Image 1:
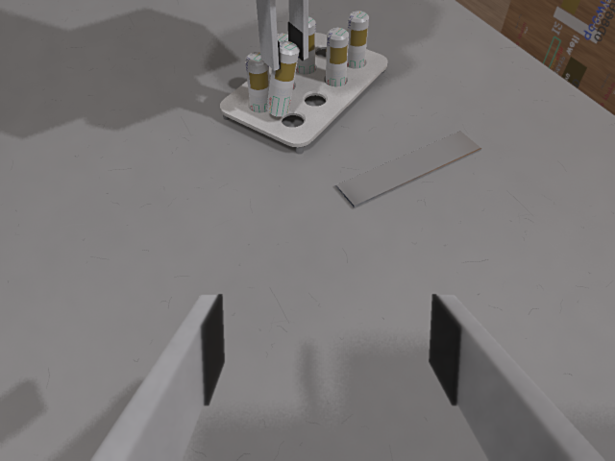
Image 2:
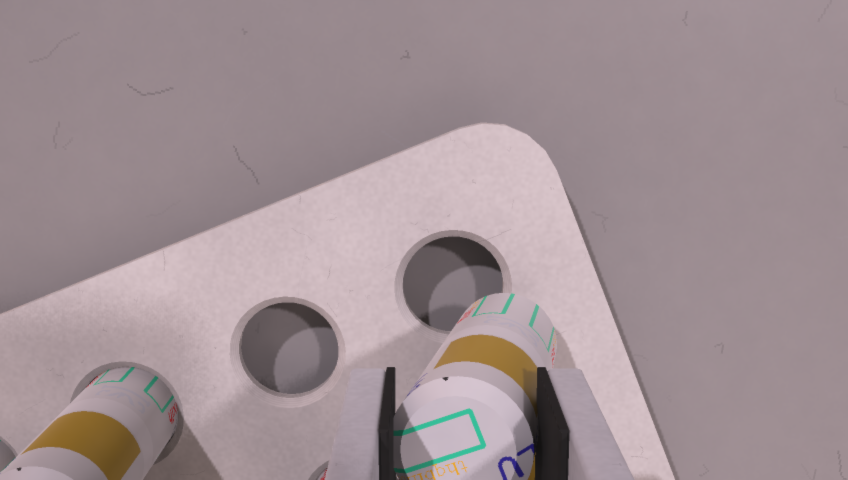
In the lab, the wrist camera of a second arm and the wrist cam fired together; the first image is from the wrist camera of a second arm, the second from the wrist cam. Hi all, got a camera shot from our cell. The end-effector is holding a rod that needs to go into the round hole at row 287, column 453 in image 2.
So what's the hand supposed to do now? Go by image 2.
Tilt the rod's rear end 10° right and 5° away from the camera, pivoting on its tip. Move the rod 6 mm left and 8 mm towards the camera. Then slide it straight in.
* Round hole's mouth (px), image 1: (292, 118)
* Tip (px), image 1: (277, 111)
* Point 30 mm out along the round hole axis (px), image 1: (291, 78)
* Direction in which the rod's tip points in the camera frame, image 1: [-0.17, 0.66, 0.73]
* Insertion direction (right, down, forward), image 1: [0.00, 0.62, 0.78]
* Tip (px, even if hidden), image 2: (506, 340)
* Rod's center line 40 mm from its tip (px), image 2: (465, 436)
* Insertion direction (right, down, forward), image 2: [0.00, -0.19, 0.98]
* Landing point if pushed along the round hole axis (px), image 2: (503, 331)
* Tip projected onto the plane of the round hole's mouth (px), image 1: (277, 117)

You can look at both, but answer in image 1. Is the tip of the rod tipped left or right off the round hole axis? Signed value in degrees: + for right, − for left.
-10

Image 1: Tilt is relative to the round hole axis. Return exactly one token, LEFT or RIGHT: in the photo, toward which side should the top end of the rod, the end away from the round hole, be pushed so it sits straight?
LEFT
